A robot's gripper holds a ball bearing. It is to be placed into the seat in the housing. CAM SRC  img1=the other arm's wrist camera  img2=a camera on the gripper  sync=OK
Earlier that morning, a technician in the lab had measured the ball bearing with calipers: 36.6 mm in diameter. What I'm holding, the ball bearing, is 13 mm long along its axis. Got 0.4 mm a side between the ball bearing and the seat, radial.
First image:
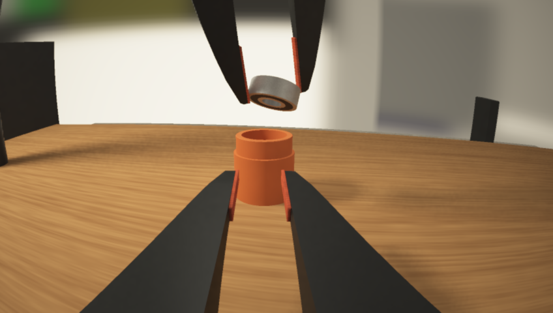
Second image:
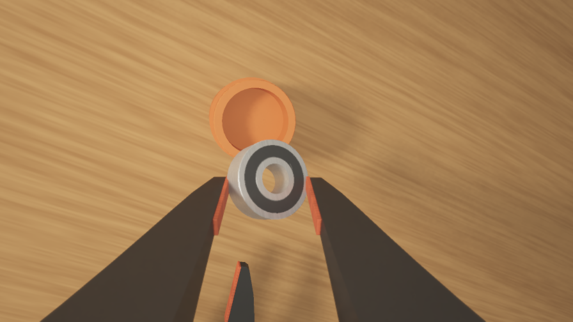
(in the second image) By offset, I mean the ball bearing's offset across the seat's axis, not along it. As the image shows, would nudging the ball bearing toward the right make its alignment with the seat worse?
No
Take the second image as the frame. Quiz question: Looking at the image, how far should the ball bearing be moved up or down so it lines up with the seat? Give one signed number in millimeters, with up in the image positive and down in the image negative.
+27 mm
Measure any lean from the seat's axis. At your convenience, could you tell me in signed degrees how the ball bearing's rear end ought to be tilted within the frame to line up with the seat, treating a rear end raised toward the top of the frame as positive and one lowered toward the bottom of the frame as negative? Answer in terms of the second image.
-18°
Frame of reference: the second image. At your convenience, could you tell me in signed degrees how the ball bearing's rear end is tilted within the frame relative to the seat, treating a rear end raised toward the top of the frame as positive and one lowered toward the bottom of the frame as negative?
+18°
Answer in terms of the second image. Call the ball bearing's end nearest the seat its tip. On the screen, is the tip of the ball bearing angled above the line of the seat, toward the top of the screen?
No
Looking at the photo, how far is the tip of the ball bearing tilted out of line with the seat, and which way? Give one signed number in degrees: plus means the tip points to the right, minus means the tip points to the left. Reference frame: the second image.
-18°
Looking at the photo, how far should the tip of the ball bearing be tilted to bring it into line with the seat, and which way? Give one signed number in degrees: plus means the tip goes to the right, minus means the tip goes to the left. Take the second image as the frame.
18°
